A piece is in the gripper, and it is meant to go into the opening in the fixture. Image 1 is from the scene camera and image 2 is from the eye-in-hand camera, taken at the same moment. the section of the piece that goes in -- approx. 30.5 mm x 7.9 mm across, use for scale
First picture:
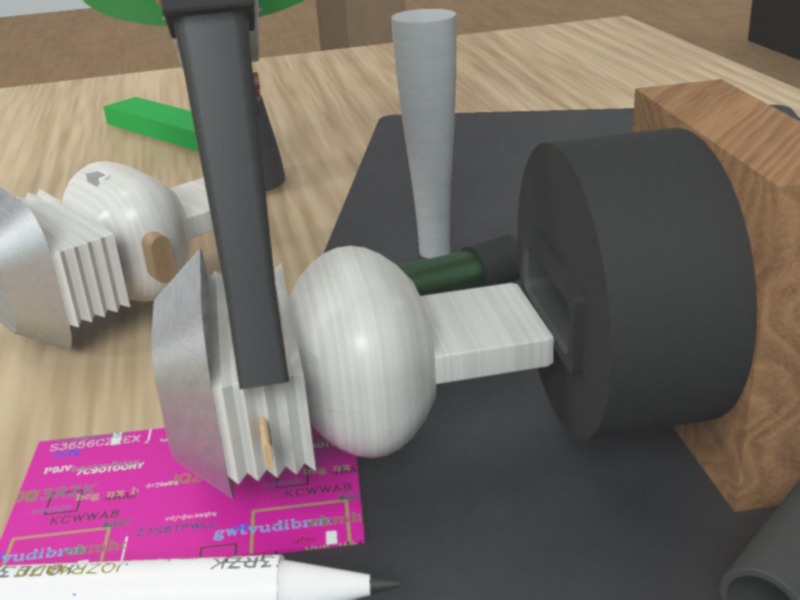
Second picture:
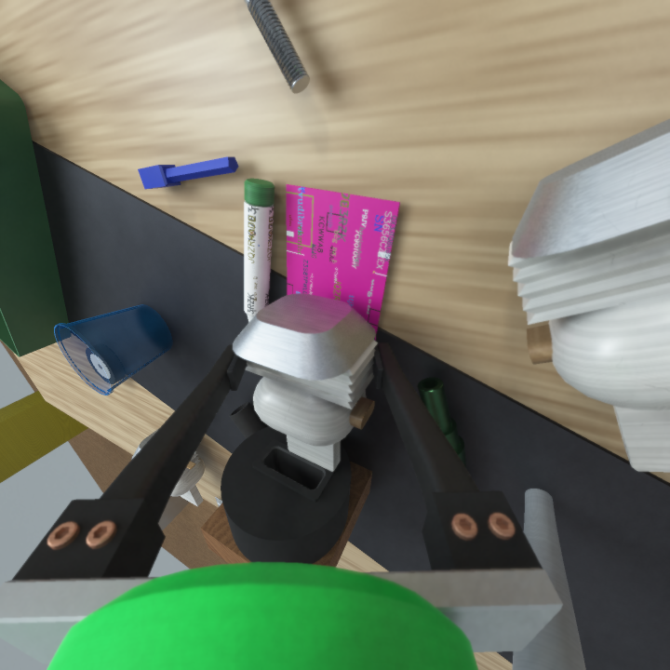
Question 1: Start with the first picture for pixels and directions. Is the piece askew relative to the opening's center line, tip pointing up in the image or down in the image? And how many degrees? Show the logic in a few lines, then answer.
Tip at [533, 321]
50 mm back along its center line: [339, 351]
If it were straight, that would be at [338, 348]
The difference has a component of 2.9 px down in the image
At about 4.05 px/mm, that's 2.9 / 4.05 = 0.7 mm
Its back end leans asin(0.7 / 50) = 1° that way, so its tip points up in the image
Final answer: Up, 1 degree
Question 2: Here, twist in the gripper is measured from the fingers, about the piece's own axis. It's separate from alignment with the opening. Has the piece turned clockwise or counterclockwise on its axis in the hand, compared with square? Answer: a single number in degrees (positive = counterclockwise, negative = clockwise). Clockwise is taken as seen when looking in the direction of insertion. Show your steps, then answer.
Across its tip, its midline runs from [533, 334] to [534, 308]
Square in the fingers, that would run from [536, 336] to [531, 307]
So it's rolled about 29° clockwise
Final answer: -29
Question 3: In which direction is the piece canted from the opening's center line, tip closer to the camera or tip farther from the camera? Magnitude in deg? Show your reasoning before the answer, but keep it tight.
If it were straight, the piece would be seen about 76° from end-on
It's seen about 74° from end-on
Its back end leans 76 - 74 = 2° closer to the camera, so its tip points farther from the camera
Final answer: Farther, 2 degrees
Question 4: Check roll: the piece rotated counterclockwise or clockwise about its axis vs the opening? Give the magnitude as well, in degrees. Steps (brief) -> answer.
Across its tip, its midline runs from [533, 334] to [534, 308]
Matched to the opening, that would run from [533, 334] to [534, 308]
So it's rolled about 0°
Final answer: 0 degrees
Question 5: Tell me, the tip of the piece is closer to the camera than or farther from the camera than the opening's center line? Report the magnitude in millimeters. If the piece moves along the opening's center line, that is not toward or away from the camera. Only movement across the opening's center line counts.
Farther, 11.4 mm
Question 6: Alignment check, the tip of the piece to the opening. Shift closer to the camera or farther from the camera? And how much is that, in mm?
Closer, 11.4 mm
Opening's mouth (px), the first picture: [544, 295]
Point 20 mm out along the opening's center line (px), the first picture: [464, 306]
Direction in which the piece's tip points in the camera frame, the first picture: [0.98, -0.14, 0.14]
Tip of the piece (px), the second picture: [313, 456]
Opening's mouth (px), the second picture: [293, 466]
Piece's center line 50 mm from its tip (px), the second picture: [309, 388]
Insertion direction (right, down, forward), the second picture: [-0.02, 0.86, 0.52]
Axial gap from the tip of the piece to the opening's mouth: 0.6 mm
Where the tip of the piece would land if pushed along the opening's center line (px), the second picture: [313, 456]
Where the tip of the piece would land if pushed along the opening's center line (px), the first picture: [536, 321]
